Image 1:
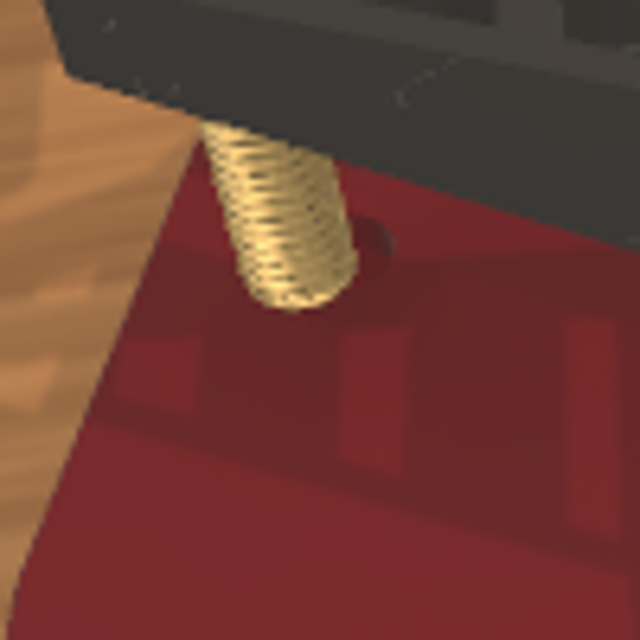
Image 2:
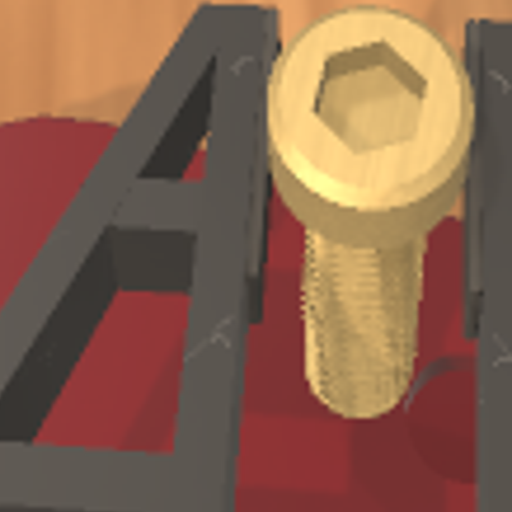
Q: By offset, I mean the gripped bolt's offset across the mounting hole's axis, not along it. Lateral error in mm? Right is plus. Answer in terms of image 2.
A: -7.9 mm

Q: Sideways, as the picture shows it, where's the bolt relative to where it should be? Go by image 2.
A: Too far left

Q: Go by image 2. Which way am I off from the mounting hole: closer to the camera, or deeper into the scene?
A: Deeper into the scene.

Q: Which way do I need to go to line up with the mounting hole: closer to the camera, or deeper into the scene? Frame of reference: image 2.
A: Closer to the camera.
